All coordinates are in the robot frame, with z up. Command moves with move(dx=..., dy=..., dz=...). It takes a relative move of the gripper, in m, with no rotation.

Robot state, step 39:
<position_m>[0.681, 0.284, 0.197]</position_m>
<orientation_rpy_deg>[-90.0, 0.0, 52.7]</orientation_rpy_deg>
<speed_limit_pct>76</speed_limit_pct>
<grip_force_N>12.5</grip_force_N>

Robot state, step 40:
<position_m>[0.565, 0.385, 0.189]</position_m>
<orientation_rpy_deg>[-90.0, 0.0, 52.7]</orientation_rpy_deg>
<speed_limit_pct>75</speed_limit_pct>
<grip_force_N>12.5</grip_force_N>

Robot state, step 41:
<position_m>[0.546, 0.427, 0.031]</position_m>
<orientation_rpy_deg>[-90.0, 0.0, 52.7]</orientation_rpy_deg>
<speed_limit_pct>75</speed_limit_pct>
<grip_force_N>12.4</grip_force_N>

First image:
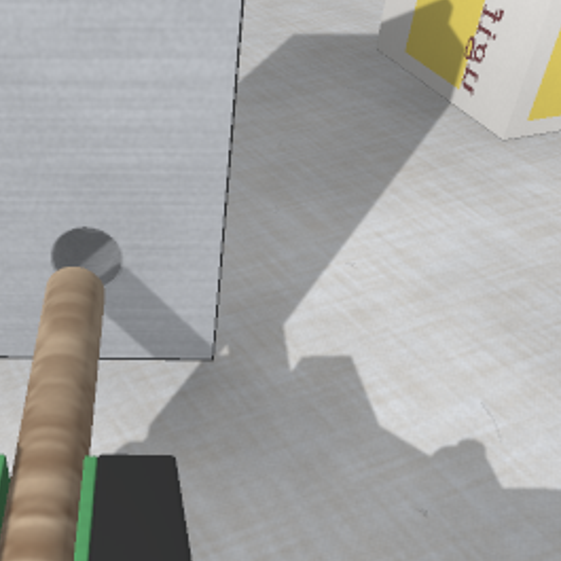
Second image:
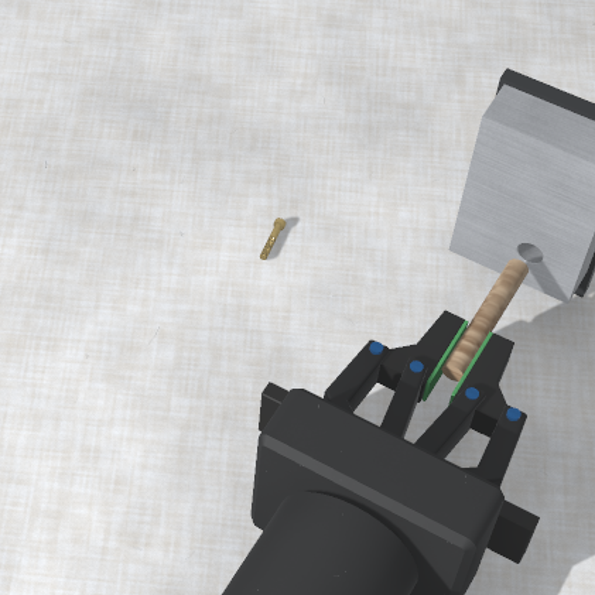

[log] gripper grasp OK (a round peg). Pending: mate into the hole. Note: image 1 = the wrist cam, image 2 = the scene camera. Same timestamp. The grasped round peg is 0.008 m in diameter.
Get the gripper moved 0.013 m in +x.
move(dx=0.013, dy=0.000, dz=0.000)
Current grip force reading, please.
12.4 N
